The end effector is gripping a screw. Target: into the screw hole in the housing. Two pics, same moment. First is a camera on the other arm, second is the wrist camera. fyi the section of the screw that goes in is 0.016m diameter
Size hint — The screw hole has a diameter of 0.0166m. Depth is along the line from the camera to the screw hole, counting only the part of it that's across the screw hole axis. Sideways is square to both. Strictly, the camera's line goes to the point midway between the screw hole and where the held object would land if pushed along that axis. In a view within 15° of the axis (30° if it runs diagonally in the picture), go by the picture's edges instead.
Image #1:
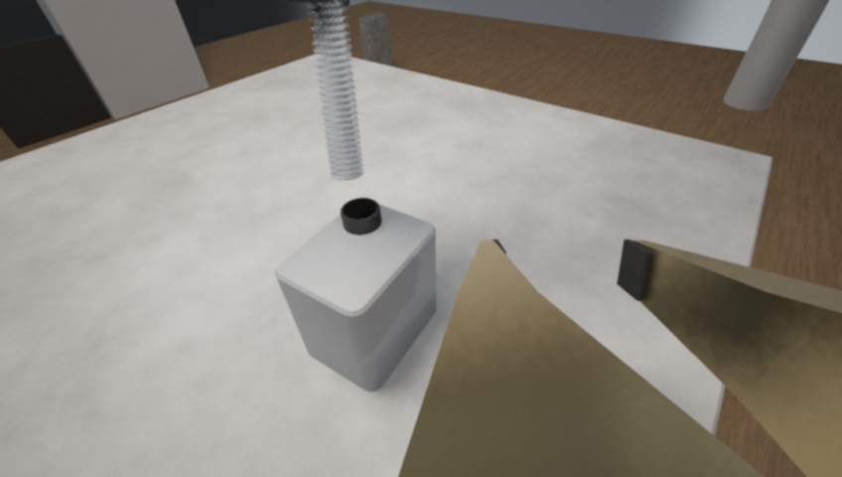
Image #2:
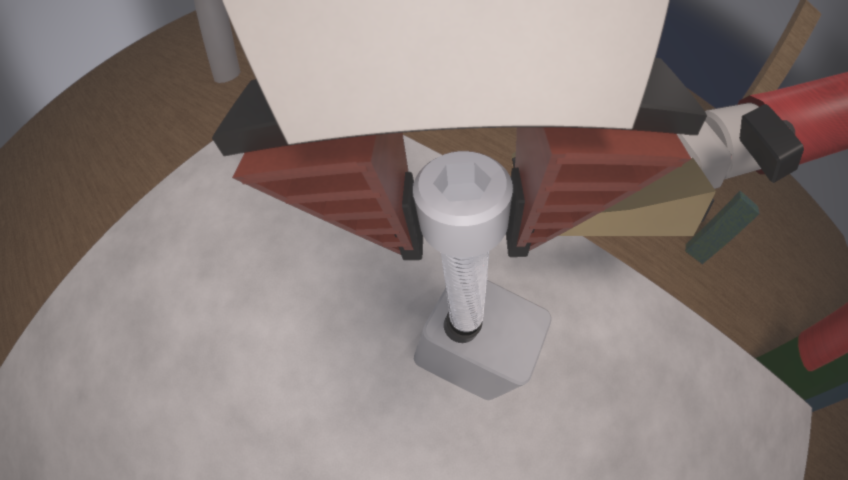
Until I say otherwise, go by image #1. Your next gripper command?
Swing the screw's top 4 deg left and 12 deg toward the camera, pivoting on its leading end. Move the screw 3 mm right and 4 mm toward the camera. Then guide it straight in.
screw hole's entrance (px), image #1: (360, 208)
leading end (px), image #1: (347, 174)
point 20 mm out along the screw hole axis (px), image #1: (353, 173)
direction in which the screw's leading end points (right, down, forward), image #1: [0.02, 0.87, 0.49]
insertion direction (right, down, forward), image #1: [0.03, 0.74, 0.67]
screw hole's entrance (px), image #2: (464, 320)
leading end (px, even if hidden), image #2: (466, 316)
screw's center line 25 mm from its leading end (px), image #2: (466, 294)
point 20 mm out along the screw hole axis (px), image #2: (473, 306)
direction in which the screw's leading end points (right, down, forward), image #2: [0.12, 0.55, 0.83]
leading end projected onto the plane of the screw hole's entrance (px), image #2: (459, 328)
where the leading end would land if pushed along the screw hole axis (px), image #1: (352, 204)
